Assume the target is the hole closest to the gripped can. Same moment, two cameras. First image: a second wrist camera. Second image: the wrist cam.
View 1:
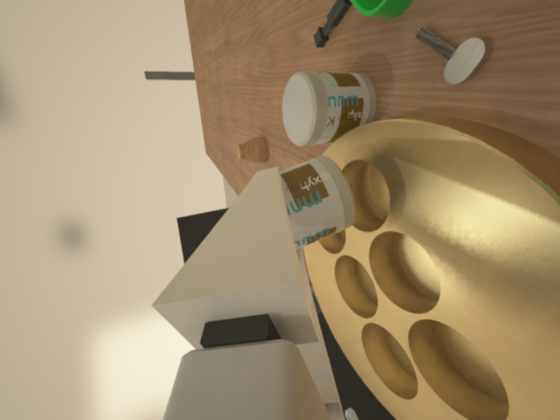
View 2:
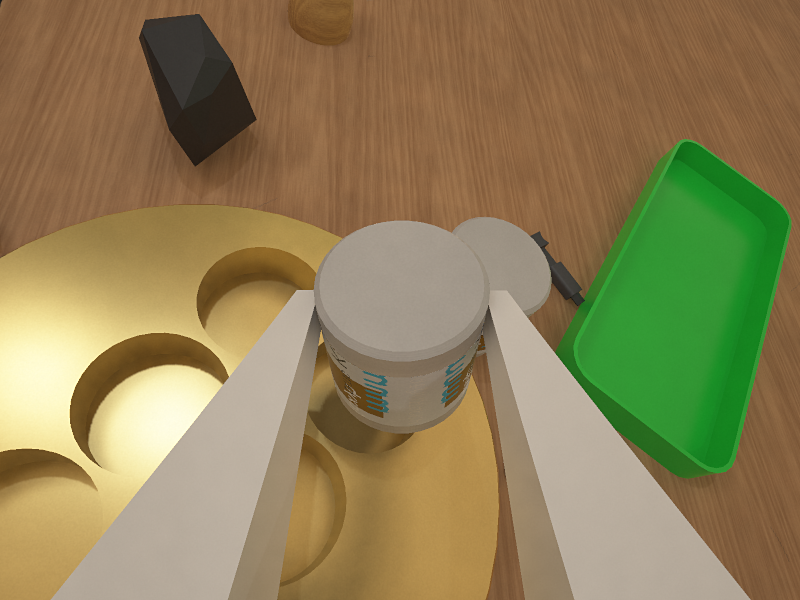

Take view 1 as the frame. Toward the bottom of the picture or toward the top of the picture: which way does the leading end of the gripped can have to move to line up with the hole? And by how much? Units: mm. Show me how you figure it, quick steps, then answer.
Leading end at [336, 190], hole at [360, 196]
Gap along the axis ≈ 22.8 mm
Pushed straight in, it lands at [361, 185]
Its miss has a component of 10.2 px toward the top of the picture
Scale that way ≈ 1.33 px/mm
Offset = 10.2 / 1.33 = 7.7 mm
Answer: down, 7.7 mm
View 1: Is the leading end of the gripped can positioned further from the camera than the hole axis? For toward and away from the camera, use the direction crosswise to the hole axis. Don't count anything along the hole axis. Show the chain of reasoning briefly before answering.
View 1: leading end at [336, 190], hole at [360, 196]
View 2: leading end at [401, 369], hole at [367, 387]
Let g be the gap along the axis, d the offset away from view 1's camera, and s the offset downward in view 1
s ≈ -7.7 mm
In view 1 it looks 14.9 mm out along the axis: 0.76 g + 0.65 d + 0.02 s = 14.9
In view 2 it looks 6.3 mm across the axis (right is positive): -0.92 d - 0.4 s = 6.3
Solving: g = 22.8 mm, d = -3.5 mm
Answer: no
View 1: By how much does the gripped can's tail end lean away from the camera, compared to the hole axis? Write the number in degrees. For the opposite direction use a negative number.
16
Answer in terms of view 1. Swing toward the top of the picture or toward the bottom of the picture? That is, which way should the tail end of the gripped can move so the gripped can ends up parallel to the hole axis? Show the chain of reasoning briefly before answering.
Leading end at [336, 190]
30 mm back along its center line: [297, 206]
If it were straight, that would be at [299, 198]
The difference has a component of 7.5 px toward the bottom of the picture
At about 1.47 px/mm, that's 7.5 / 1.47 = 5.1 mm
Its tail end leans asin(5.1 / 30) = 10° that way, so its leading end points toward the top of the picture
Answer: up
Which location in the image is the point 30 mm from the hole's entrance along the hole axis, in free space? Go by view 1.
[327, 203]
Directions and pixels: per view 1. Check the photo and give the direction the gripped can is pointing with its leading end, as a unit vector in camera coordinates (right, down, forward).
[0.92, -0.37, 0.10]
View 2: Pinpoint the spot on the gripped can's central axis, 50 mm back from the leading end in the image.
[401, 296]
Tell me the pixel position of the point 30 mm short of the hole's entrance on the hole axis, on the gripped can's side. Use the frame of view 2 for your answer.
[385, 364]
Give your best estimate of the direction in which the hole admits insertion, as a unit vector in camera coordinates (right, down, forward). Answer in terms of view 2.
[-0.29, 0.44, 0.85]
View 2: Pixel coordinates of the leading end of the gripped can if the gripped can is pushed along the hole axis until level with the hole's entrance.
[386, 386]
